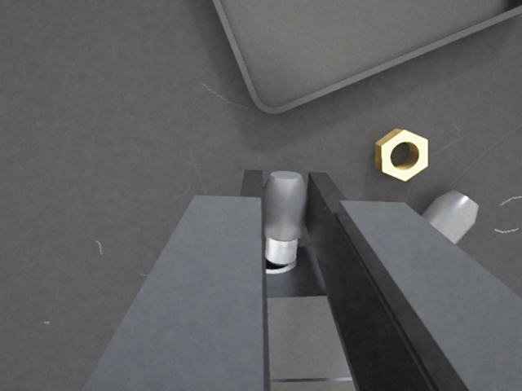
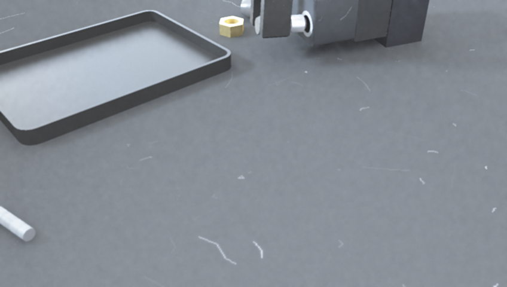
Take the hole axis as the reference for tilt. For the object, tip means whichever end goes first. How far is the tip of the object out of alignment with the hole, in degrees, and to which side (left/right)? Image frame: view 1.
5 degrees, left
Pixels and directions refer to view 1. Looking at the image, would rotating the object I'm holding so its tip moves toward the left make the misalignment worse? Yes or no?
Yes
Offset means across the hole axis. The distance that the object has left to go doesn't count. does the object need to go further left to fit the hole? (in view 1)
yes
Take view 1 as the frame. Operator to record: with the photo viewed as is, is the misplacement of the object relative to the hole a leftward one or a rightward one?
Rightward
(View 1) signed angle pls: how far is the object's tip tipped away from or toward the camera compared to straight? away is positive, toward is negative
+3°
